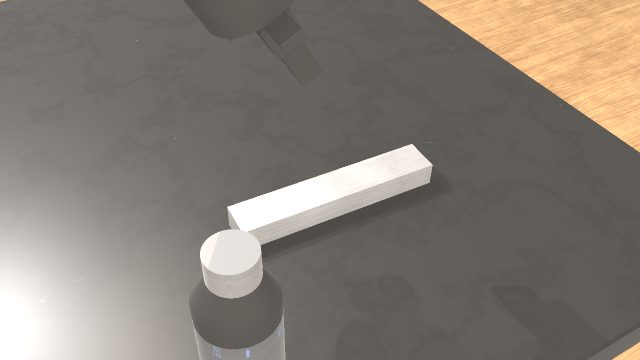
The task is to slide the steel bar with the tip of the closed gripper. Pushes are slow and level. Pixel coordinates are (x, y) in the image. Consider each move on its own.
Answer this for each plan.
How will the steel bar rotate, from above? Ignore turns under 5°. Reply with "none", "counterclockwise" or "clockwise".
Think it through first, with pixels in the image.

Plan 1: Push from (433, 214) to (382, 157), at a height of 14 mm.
Center of mass: (333, 194)
Looking along the push, its line passes 50 mm right of the center of mass.
Pushing on the right turns it counterclockwise.
Answer: counterclockwise

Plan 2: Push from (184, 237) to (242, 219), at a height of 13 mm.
Center of mass: (333, 194)
The line of the push goes through the center of mass.
That leaves almost no lever to turn it.
Answer: none
